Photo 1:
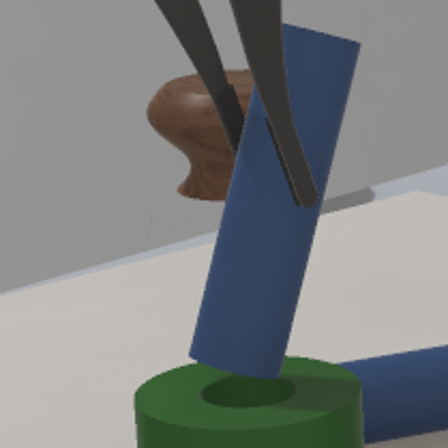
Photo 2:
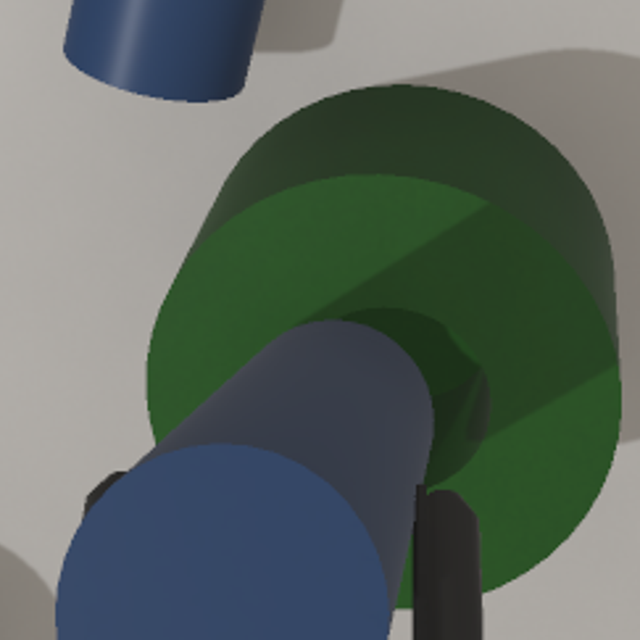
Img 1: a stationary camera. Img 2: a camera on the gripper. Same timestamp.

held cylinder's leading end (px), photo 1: (234, 365)
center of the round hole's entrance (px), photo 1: (248, 391)
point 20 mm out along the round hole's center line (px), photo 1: (243, 295)
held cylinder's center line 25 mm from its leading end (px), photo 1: (263, 245)
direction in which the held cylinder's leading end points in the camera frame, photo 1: [-0.24, 0.96, 0.11]
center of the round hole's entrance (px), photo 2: (388, 401)
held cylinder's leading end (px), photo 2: (333, 421)
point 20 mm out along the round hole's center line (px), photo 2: (366, 512)
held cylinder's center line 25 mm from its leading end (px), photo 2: (304, 471)
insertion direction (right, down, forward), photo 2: [0.09, -0.26, 0.96]
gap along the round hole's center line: 4.2 mm
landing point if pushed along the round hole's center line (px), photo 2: (338, 400)
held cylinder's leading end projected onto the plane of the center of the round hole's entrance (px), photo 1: (235, 386)
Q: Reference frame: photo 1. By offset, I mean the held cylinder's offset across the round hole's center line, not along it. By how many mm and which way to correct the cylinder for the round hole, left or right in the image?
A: 2.7 mm right
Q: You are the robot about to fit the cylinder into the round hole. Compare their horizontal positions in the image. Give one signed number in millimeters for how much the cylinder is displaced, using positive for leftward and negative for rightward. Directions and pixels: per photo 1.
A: +2.7 mm
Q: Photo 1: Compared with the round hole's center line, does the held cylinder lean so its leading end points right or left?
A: left
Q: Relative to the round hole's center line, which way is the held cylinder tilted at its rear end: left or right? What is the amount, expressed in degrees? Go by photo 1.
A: 17° right
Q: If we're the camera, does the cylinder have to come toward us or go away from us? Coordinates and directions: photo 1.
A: toward us
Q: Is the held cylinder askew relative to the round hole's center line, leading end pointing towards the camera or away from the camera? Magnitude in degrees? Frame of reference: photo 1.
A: 9° towards
